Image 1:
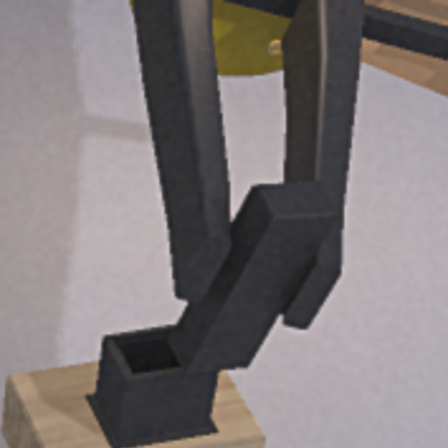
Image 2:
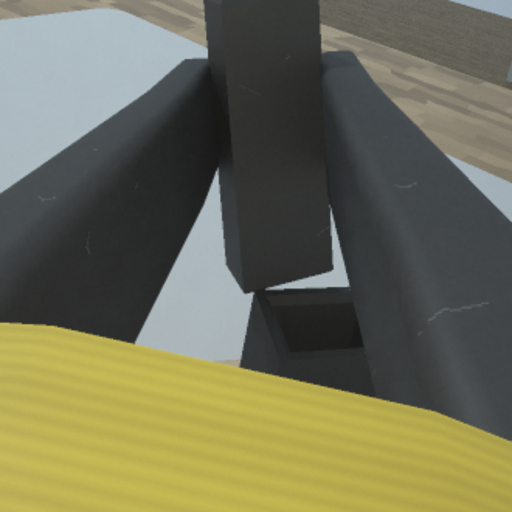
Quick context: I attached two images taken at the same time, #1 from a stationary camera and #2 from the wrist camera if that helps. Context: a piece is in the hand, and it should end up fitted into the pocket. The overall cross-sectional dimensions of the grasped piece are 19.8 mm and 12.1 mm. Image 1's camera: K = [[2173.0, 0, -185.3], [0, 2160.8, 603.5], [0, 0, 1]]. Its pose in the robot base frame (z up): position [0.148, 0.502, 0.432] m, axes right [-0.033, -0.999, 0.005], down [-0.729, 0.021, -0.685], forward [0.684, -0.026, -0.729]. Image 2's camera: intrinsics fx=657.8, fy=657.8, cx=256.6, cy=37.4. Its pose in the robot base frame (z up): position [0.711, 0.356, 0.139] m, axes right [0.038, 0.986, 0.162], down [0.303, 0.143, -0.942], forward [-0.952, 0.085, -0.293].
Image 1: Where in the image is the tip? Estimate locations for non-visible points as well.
[206, 355]

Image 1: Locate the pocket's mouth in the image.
[161, 350]

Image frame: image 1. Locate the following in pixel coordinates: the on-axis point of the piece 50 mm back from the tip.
[281, 224]

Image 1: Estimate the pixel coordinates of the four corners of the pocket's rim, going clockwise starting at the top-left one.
[118, 341], [188, 329], [204, 358], [134, 370]

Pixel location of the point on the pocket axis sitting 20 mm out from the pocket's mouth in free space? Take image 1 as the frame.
[170, 292]

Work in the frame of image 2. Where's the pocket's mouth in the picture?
[329, 319]

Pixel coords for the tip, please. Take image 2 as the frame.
[279, 270]

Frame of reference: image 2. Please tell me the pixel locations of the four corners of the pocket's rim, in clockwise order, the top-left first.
[273, 300], [362, 296], [387, 340], [291, 346]

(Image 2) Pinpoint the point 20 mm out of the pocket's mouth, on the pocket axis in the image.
[348, 236]

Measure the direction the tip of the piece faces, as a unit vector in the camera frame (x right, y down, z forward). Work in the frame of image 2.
[0.07, 0.98, 0.18]

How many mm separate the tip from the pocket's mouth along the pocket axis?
4.5 mm

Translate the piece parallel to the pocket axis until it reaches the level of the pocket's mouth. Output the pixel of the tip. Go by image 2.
[275, 287]

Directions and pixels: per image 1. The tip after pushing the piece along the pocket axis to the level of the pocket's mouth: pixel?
[204, 368]

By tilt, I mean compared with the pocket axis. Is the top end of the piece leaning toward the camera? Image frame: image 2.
No

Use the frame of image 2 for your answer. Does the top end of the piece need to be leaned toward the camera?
Yes

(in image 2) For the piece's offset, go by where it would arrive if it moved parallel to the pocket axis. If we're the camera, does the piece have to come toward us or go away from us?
toward us

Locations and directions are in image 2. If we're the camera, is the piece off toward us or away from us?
away from us

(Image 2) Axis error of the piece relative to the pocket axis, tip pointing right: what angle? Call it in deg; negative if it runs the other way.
14

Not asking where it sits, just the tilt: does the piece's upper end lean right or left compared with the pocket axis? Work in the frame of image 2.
Left

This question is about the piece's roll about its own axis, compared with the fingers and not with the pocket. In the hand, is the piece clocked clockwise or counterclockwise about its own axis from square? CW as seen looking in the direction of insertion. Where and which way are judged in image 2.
Counterclockwise

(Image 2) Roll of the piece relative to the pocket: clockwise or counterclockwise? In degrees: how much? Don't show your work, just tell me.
Counterclockwise, 5°

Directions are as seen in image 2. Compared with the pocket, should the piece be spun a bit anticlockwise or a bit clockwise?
clockwise

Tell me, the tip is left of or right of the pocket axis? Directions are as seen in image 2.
Left

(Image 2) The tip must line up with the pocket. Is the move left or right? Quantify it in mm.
Right, 12.3 mm

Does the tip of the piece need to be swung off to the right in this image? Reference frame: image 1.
Yes.

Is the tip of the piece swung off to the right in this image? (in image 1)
No.

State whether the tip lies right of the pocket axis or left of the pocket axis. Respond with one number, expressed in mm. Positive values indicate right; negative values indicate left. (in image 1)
12.3
